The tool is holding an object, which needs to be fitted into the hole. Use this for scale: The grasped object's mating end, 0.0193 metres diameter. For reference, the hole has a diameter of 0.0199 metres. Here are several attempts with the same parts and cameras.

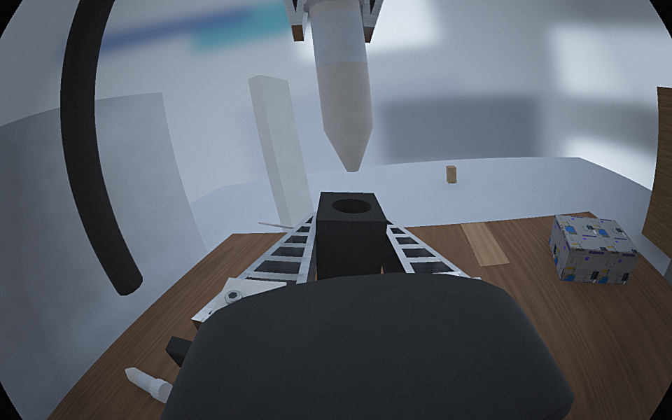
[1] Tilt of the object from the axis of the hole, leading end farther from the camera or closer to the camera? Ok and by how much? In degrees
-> 2 degrees farther

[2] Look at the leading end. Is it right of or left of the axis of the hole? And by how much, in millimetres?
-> 0.3 mm left

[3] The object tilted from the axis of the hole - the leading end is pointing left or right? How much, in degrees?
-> 7 degrees right

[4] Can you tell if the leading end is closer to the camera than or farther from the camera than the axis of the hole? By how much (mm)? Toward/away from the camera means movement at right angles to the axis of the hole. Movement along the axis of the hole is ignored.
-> 15.6 mm closer

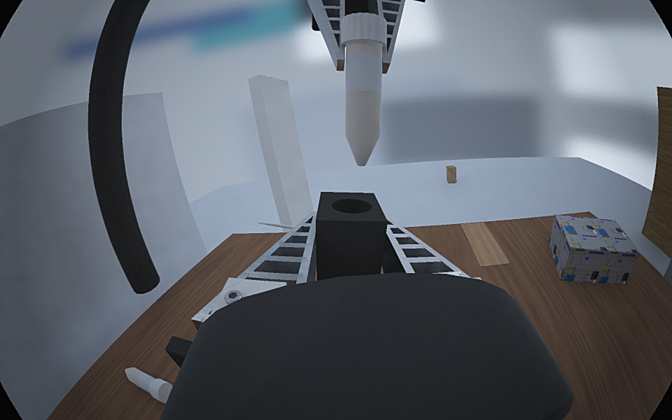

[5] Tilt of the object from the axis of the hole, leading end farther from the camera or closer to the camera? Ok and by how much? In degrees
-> 3 degrees farther

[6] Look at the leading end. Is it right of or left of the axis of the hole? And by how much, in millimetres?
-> 4.0 mm right

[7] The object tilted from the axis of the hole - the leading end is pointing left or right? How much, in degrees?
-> 1 degree right

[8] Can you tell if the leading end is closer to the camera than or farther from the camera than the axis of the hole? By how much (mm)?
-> 24.2 mm farther

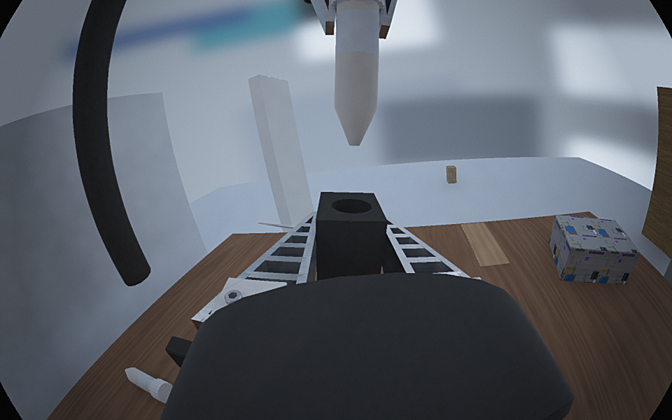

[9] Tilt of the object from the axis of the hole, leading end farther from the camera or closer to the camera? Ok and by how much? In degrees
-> 0 degrees

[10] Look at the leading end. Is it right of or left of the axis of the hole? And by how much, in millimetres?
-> 0.0 mm

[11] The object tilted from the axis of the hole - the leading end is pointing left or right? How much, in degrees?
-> 0 degrees

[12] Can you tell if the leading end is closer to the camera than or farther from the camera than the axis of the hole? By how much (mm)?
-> 0.0 mm

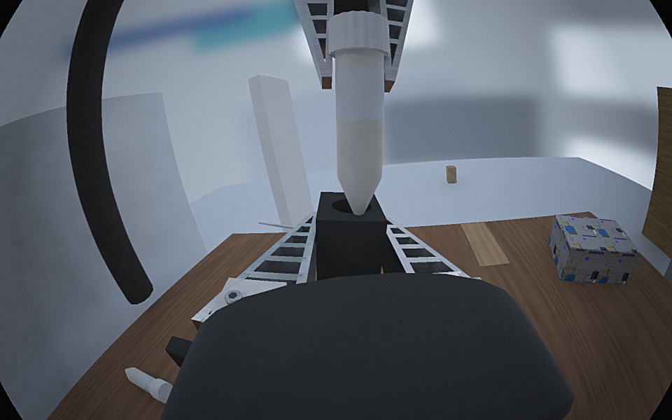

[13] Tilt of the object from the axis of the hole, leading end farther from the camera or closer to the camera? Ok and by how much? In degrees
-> 2 degrees farther

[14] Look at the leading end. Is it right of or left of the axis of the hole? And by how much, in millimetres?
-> 3.5 mm right

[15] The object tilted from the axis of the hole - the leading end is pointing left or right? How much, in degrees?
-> 2 degrees right

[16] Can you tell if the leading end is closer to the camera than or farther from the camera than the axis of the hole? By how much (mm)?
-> 9.6 mm closer
